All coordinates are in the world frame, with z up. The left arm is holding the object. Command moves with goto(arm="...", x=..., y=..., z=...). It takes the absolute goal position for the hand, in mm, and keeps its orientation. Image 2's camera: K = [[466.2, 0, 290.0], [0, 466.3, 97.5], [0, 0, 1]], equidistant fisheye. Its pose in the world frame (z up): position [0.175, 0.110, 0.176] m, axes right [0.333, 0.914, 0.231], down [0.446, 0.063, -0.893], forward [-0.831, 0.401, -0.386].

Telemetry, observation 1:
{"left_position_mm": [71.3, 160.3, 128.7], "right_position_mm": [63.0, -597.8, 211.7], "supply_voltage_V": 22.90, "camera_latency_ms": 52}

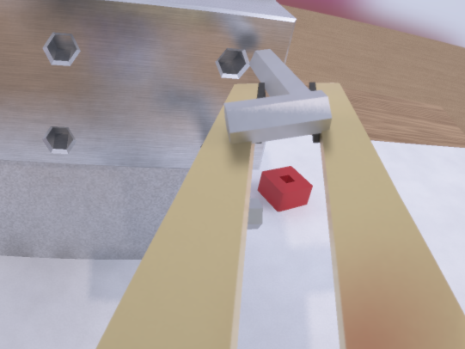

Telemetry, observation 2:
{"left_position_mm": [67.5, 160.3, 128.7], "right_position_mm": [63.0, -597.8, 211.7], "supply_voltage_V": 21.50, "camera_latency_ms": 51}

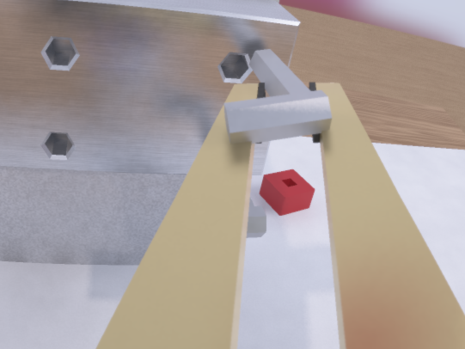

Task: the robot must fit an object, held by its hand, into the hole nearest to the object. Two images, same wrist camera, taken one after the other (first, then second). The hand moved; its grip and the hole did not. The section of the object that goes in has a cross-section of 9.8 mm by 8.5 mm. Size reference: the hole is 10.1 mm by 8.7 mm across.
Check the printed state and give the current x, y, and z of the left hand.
[67.5, 160.3, 128.7]

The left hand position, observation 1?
[71.3, 160.3, 128.7]
